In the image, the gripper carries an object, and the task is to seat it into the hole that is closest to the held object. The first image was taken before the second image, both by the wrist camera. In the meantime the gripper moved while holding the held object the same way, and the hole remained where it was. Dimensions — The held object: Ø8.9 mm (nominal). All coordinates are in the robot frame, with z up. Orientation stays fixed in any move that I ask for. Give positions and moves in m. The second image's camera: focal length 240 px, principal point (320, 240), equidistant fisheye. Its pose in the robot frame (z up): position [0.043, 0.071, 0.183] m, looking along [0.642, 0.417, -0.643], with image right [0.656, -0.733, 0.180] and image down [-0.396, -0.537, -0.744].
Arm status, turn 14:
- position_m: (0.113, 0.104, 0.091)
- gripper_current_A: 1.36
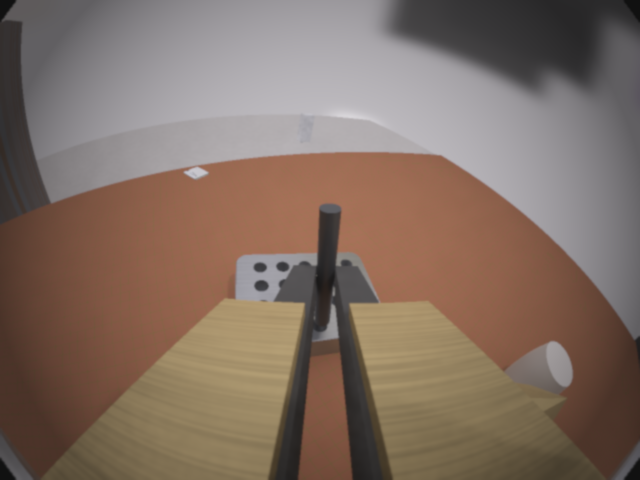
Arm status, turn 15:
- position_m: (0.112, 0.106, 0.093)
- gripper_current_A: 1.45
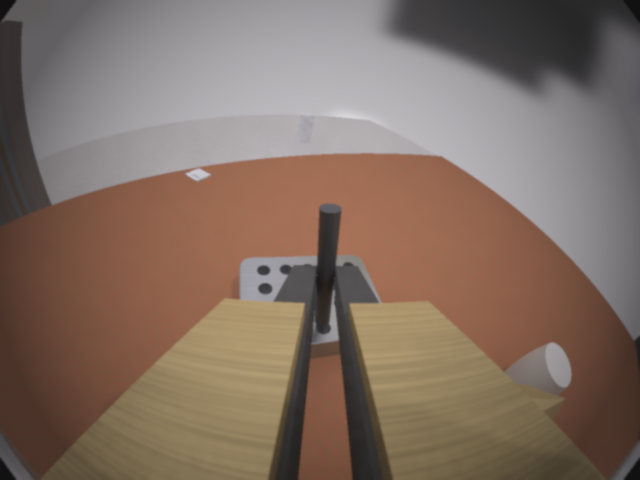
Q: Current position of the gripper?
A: (0.112, 0.106, 0.093)
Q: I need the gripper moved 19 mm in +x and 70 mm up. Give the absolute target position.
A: (0.131, 0.106, 0.163)
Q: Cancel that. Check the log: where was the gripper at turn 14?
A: (0.113, 0.104, 0.091)
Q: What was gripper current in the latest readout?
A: 1.45 A
